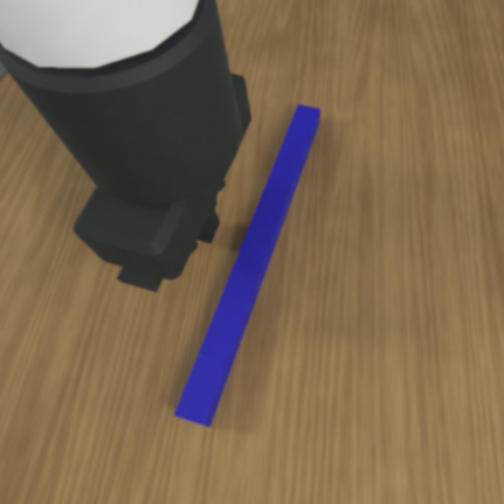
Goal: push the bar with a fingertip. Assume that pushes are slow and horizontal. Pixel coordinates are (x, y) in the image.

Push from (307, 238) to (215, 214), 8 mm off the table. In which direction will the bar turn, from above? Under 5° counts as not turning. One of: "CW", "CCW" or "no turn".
CCW

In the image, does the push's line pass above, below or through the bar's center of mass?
Above it

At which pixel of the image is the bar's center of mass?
(260, 240)
